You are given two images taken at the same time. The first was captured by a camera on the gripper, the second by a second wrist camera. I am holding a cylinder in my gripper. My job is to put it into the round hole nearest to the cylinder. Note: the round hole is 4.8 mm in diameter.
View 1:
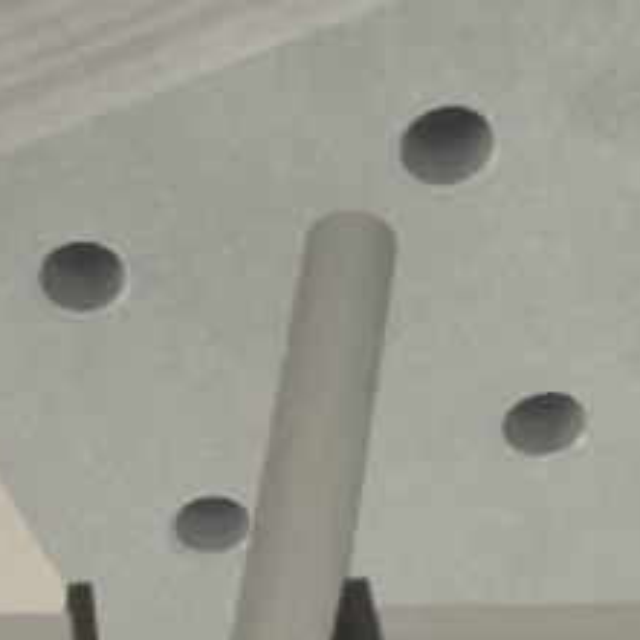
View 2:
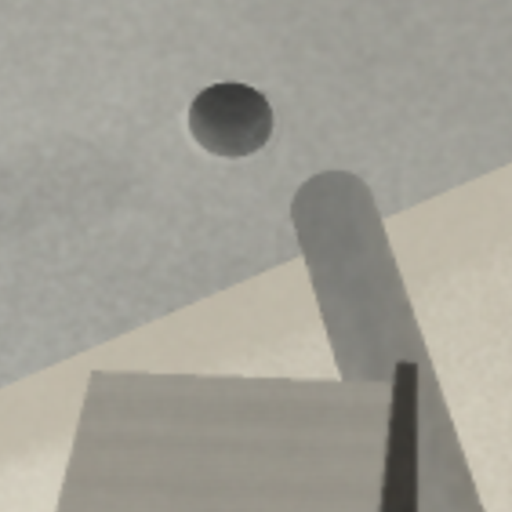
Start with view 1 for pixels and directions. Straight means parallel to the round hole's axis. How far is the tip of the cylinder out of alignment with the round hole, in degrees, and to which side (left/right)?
9 degrees, right

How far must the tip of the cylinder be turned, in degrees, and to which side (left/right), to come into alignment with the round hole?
9 degrees, left

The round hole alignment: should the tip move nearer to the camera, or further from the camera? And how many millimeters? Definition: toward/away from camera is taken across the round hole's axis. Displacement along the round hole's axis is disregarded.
further, 1.7 mm

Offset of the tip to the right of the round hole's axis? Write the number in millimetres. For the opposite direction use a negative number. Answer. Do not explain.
-5.4

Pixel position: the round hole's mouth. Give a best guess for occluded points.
(447, 151)

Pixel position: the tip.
(350, 248)

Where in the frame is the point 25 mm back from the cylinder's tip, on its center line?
(292, 598)

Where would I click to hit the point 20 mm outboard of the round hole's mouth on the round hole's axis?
(484, 403)

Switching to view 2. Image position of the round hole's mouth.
(230, 124)

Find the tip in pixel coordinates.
(332, 207)

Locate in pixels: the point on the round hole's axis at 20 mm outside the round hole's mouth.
(223, 320)

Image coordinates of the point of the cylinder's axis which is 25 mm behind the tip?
(421, 477)

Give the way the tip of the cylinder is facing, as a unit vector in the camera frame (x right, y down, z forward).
[-0.21, -0.62, 0.75]

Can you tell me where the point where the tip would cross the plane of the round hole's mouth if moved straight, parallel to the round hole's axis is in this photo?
(330, 126)

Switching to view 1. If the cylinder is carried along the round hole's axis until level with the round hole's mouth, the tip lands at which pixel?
(340, 144)

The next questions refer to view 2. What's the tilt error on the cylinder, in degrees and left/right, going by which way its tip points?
9° left
